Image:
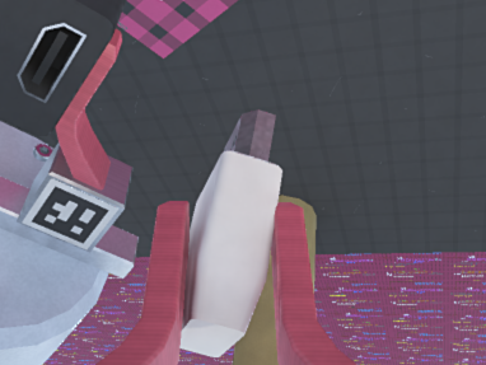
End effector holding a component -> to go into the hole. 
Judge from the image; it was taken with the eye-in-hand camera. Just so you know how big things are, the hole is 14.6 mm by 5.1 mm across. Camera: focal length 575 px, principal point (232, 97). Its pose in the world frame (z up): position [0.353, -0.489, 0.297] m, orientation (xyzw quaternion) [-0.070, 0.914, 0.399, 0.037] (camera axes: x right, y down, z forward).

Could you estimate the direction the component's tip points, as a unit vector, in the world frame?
[-0.05, -0.07, -1.00]
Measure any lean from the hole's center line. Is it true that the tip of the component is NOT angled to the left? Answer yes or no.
yes
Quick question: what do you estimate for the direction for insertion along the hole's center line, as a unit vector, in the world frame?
[0.08, 0.20, -0.98]
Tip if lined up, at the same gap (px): (34, 87)
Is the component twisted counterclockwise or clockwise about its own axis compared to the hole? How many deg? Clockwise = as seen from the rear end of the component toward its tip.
16.7° counterclockwise
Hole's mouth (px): (47, 61)
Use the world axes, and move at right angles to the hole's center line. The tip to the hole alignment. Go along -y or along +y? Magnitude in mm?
5 mm -y
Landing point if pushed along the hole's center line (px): (247, 106)
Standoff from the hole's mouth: 7 mm
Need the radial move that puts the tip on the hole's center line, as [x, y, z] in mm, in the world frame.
[31.8, -5.0, 1.7]
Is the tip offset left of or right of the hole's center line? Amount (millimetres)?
32 mm right
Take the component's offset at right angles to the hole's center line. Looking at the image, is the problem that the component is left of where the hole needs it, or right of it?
It's right of it.
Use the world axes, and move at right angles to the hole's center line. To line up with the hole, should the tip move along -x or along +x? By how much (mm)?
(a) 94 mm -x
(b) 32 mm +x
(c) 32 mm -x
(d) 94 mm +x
b
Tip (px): (247, 134)
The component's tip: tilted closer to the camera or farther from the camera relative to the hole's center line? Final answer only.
Closer
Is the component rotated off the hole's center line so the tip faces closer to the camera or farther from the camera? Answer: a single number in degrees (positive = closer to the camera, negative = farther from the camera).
16.8
